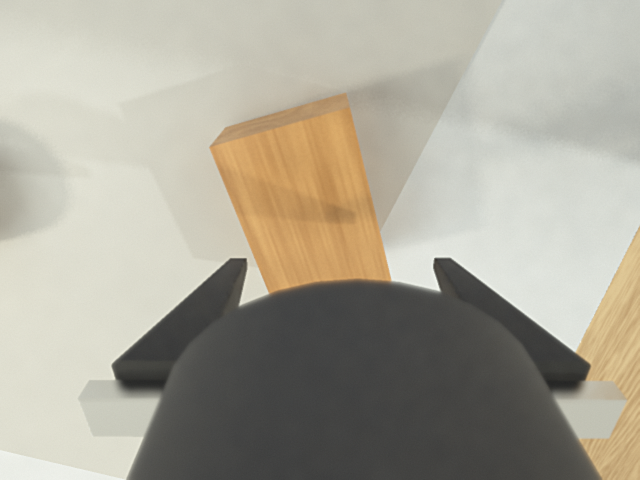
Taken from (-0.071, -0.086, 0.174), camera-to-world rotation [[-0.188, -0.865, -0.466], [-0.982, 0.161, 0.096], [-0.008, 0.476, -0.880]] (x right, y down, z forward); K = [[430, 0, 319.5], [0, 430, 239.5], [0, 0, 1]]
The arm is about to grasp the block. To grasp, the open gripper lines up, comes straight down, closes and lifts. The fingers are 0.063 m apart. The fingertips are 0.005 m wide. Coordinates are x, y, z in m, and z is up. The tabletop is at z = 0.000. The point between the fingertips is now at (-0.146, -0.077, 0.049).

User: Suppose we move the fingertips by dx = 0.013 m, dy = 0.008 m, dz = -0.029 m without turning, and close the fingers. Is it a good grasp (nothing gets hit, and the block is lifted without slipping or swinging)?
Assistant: Yes.

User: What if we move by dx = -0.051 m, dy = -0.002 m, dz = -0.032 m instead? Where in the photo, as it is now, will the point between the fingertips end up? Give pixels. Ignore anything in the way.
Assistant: (360, 317)

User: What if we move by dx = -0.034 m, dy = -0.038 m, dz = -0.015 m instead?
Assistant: (446, 298)

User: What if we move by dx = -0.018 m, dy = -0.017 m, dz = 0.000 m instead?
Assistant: (395, 298)

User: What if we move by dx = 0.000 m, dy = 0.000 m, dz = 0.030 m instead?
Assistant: (343, 318)

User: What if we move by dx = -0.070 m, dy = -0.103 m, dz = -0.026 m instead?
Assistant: (592, 327)

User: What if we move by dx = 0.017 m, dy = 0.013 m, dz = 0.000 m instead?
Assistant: (293, 224)

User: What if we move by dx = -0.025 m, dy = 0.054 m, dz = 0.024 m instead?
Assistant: (193, 391)
